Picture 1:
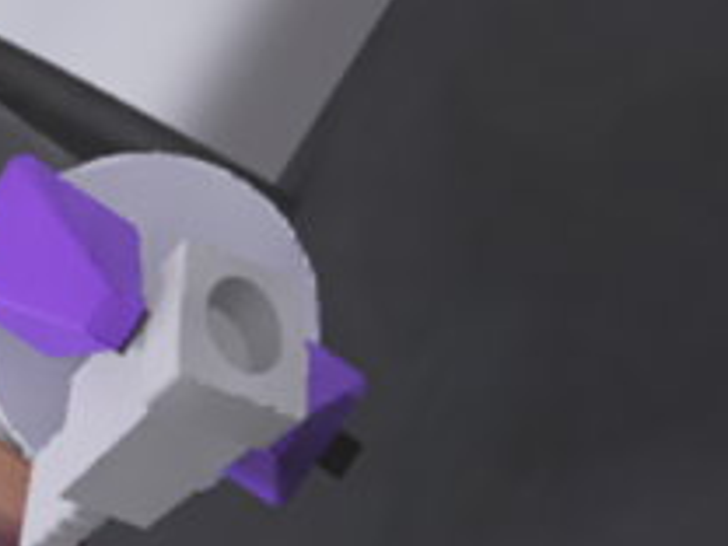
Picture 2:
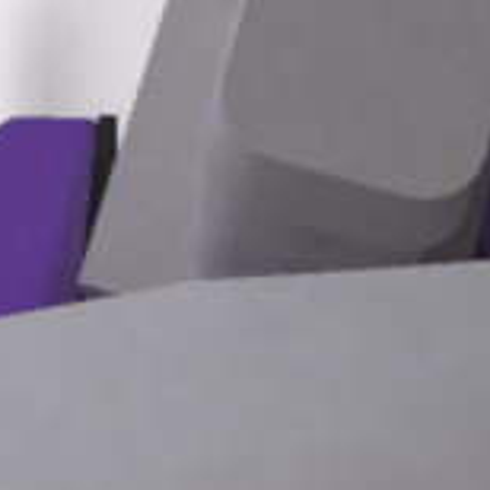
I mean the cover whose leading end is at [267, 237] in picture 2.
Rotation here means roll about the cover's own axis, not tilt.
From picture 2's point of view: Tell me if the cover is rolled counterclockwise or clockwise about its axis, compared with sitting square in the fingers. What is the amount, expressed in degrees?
16 degrees clockwise
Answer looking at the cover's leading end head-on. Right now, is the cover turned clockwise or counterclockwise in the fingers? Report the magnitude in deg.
16 degrees counterclockwise
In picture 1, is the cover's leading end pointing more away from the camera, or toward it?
toward
